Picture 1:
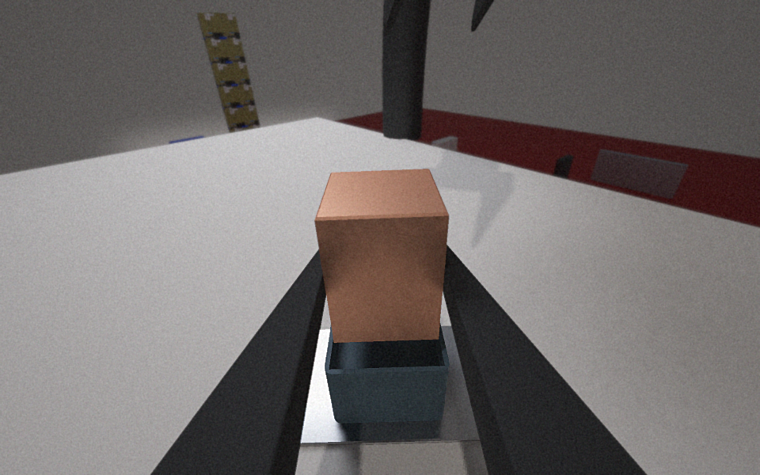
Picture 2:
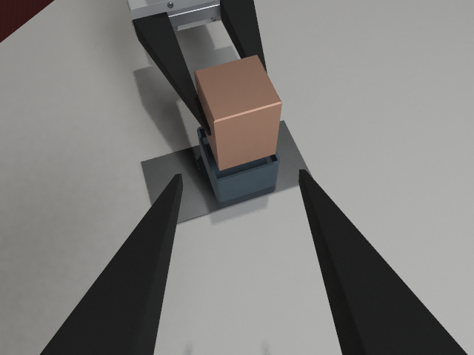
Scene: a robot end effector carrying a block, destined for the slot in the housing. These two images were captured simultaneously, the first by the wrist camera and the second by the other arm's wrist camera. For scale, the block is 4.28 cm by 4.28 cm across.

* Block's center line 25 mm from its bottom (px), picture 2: (237, 119)
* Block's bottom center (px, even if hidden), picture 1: (384, 305)
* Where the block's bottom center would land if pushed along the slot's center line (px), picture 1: (385, 320)
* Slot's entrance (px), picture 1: (385, 324)
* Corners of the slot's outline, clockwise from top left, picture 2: (199, 129), (255, 112), (277, 160), (217, 179)
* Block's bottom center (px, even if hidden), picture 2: (238, 139)
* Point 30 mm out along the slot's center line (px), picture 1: (383, 274)
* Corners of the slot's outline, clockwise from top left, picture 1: (339, 292), (428, 289), (444, 365), (328, 369)
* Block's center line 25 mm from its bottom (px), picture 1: (383, 262)
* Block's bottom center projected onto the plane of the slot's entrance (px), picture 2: (238, 146)
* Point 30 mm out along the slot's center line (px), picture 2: (236, 120)
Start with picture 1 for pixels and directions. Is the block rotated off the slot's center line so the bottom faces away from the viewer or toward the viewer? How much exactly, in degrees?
0°
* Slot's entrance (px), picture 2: (237, 144)
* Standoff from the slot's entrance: 9.5 mm
